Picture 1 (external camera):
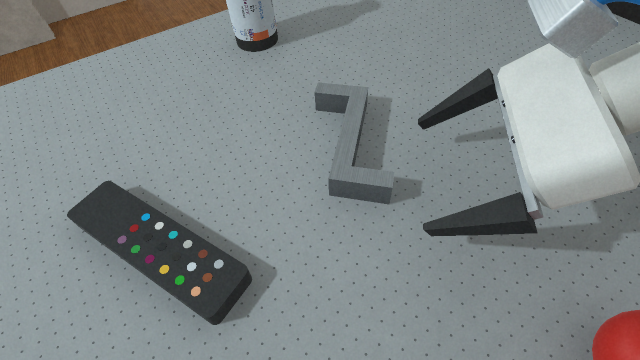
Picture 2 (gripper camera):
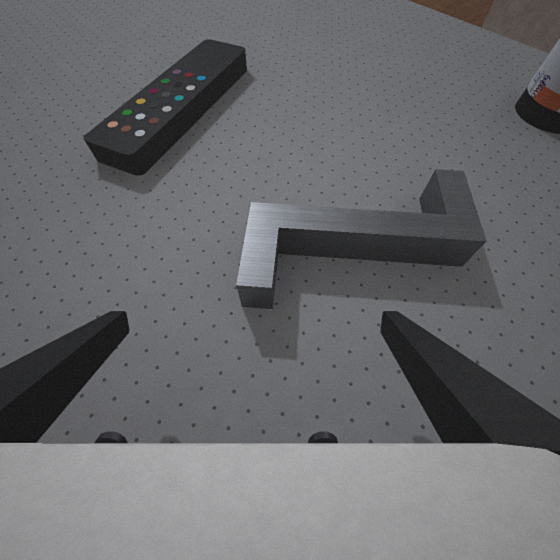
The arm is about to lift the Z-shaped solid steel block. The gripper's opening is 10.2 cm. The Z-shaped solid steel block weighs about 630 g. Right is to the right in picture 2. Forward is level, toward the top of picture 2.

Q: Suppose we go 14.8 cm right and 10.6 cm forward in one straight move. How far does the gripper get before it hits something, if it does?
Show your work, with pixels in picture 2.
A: Path of the gripper's tip: [254, 321] to [518, 150]
Height above the table: 3.5 cm to 3.5 cm
Nothing is in the way.
Answer: All the way
